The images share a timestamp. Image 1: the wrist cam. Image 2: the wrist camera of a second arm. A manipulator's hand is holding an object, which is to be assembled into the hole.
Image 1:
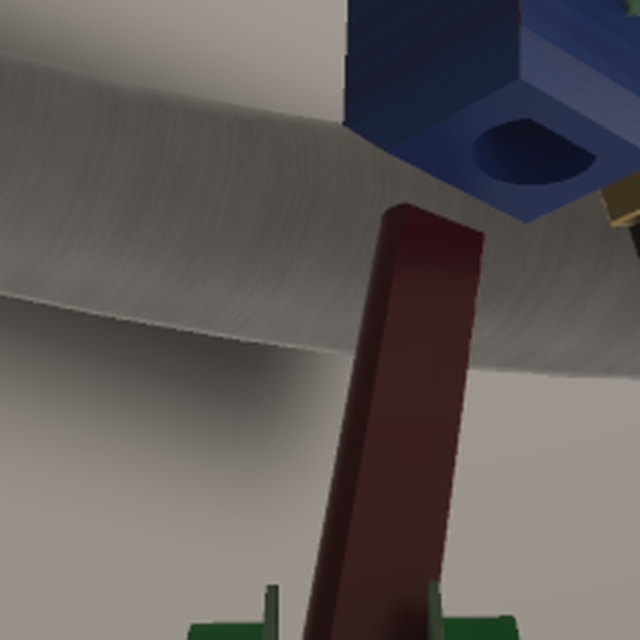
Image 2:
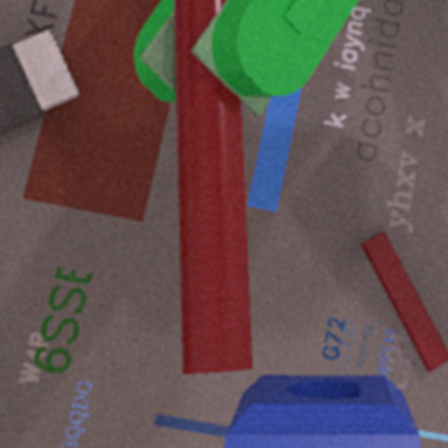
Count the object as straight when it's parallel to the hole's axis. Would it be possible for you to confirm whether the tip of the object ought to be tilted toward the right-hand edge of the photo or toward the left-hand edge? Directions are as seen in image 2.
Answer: It ought to be tilted toward the left-hand edge.

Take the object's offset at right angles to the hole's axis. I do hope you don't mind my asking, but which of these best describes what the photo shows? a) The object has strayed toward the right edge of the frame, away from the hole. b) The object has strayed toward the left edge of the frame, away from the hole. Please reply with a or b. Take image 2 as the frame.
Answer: b

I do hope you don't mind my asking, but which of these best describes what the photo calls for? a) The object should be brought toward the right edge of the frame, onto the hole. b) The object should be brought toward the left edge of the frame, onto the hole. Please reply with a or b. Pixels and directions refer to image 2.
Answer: a

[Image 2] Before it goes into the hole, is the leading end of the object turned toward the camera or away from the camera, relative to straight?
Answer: toward

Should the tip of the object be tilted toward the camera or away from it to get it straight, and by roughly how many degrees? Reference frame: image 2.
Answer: Away from the camera, 8°
